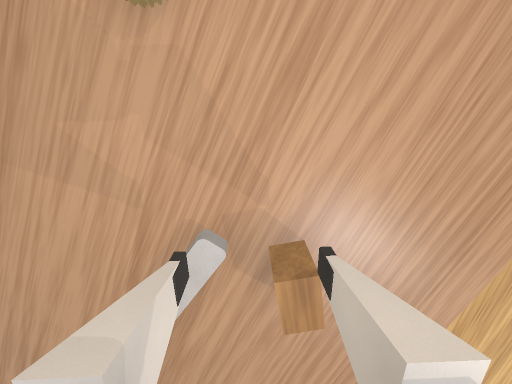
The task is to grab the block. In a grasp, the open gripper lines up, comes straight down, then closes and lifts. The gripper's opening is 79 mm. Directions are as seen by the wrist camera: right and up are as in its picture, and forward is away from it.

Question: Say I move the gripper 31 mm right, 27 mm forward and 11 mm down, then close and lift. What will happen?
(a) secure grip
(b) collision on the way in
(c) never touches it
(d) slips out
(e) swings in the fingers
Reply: a
